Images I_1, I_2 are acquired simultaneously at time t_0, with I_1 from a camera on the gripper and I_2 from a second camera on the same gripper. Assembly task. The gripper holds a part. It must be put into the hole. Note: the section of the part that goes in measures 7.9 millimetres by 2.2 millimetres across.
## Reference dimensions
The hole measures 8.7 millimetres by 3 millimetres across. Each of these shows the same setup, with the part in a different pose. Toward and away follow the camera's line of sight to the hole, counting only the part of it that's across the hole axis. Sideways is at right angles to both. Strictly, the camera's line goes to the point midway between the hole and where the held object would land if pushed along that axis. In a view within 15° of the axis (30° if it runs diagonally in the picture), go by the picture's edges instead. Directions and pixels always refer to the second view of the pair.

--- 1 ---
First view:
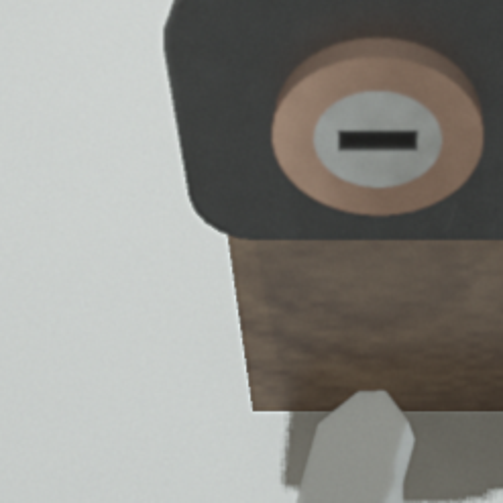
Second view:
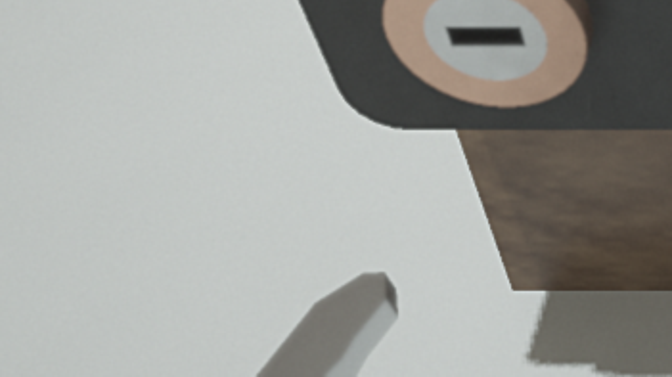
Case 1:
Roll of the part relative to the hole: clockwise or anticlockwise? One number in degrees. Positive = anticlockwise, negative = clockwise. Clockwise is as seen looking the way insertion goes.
16

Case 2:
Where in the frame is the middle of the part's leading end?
(379, 281)

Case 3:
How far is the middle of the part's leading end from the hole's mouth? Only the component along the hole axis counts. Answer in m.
0.0301 m

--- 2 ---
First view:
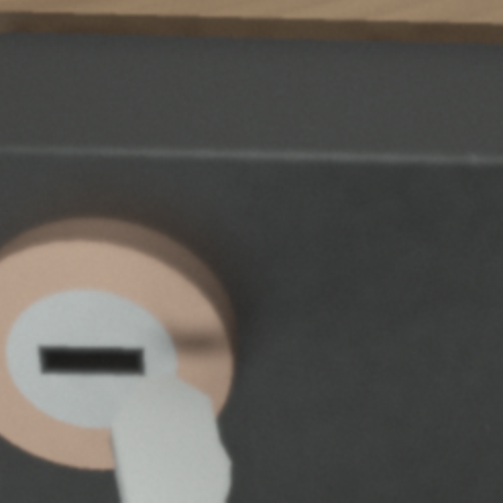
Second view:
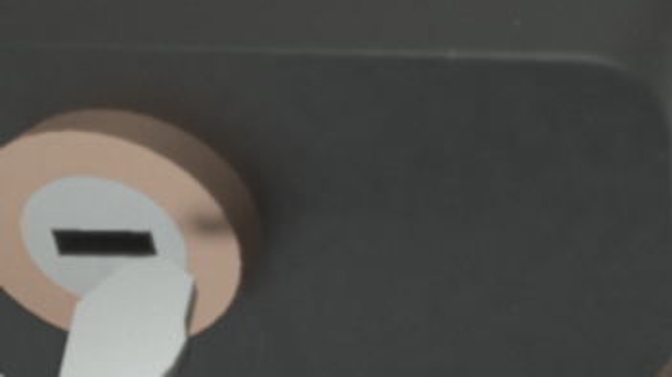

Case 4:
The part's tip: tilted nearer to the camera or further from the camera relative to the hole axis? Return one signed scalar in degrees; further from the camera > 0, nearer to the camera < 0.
7

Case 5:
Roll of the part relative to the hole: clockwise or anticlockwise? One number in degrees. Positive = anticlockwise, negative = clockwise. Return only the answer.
-7

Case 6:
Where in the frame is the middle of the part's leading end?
(147, 266)

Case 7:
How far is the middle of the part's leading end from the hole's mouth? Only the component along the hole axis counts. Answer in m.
0.0028 m

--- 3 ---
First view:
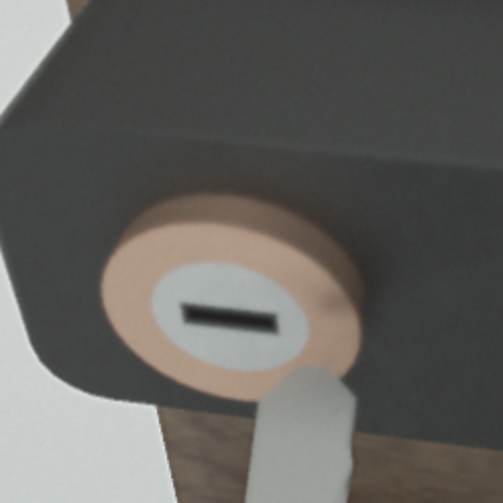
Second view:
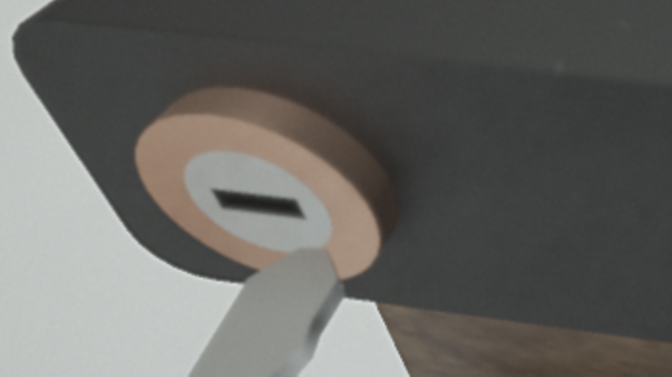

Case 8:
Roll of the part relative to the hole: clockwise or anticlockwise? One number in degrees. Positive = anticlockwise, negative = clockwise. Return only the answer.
0

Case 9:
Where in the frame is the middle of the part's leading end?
(316, 255)

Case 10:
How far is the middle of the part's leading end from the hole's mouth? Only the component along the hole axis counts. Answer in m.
0.0039 m
